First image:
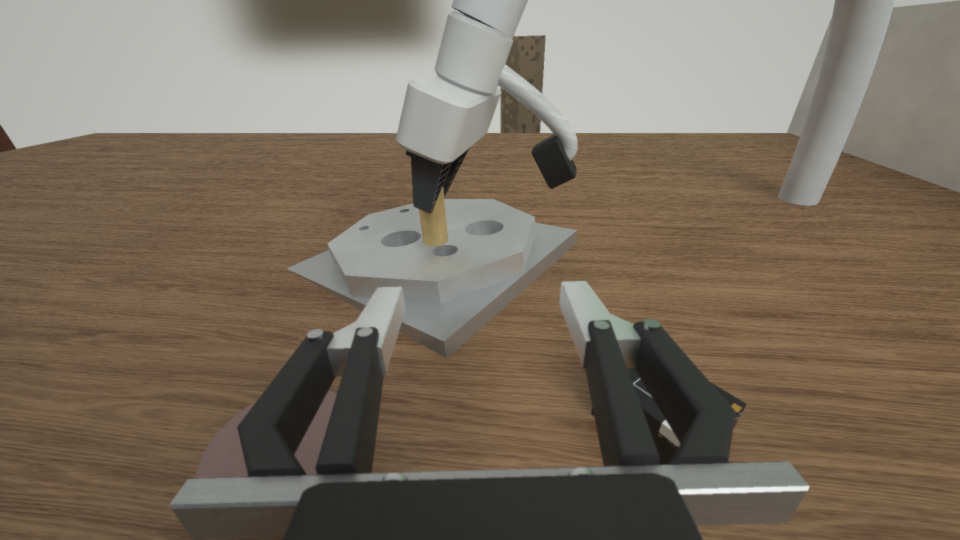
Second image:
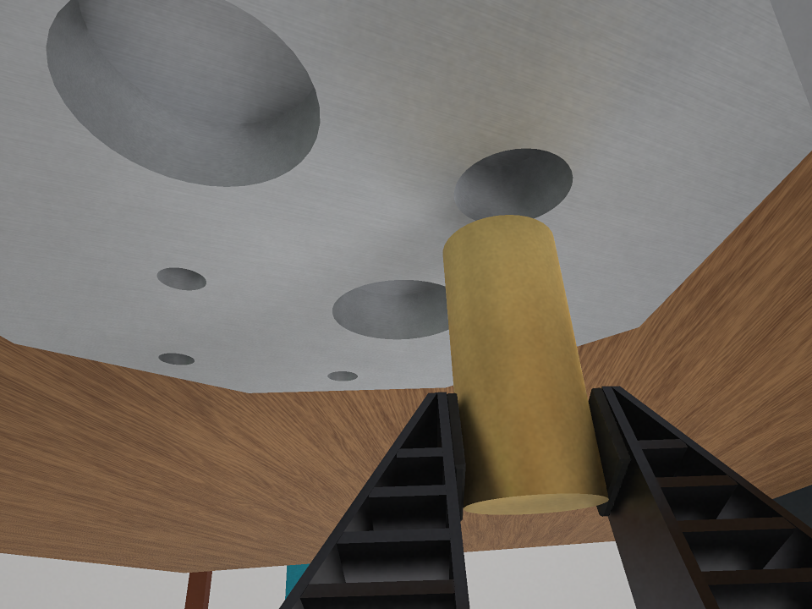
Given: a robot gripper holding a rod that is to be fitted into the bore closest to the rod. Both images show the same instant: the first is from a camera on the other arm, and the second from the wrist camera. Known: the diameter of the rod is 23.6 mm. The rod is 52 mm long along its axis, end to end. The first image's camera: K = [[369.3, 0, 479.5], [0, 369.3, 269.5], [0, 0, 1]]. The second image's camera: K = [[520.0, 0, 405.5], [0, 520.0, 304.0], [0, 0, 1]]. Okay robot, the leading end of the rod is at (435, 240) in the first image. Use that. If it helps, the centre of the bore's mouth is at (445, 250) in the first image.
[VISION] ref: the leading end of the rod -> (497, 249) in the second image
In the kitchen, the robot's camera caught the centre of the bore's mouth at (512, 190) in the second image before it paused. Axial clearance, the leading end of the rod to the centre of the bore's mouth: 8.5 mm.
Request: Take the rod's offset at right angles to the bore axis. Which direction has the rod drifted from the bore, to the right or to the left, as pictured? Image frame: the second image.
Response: It has drifted to the left.
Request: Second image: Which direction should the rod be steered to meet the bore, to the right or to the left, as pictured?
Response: It should be steered to the right.
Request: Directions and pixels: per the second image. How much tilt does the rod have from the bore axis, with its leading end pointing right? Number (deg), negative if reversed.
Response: -1
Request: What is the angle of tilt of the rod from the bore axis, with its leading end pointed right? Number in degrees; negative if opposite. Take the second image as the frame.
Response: -1
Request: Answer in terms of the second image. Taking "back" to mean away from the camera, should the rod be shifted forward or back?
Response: forward
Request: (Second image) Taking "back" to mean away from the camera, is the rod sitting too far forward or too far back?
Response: too far back
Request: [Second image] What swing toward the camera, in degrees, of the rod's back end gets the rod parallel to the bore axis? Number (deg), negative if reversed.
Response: -2
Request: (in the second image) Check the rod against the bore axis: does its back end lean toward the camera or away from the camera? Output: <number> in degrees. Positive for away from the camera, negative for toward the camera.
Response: -2
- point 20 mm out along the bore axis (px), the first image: (442, 230)
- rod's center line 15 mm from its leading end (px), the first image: (434, 226)
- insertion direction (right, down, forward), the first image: [0.08, 0.87, 0.48]
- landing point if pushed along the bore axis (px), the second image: (493, 217)
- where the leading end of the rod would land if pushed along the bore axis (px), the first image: (437, 248)
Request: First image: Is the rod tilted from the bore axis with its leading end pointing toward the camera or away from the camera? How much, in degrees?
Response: away, 1°
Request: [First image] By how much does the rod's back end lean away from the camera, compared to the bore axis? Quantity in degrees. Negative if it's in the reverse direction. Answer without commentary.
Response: -1
